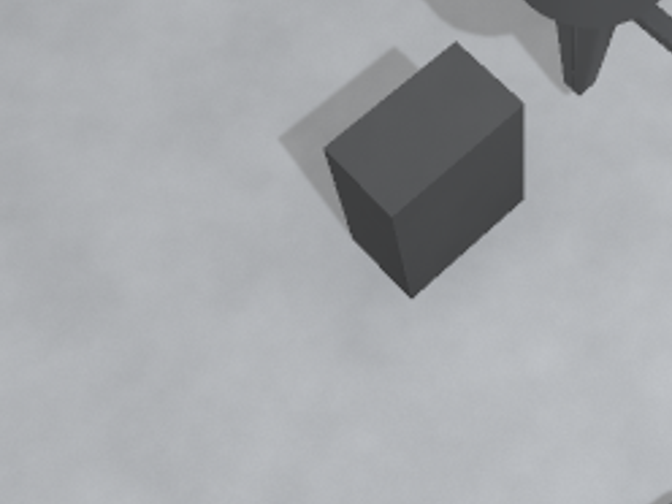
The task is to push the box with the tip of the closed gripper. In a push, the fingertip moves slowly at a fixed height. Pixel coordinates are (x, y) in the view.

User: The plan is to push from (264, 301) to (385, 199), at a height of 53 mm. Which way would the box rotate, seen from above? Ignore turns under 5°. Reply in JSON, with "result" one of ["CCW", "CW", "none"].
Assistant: {"result": "none"}
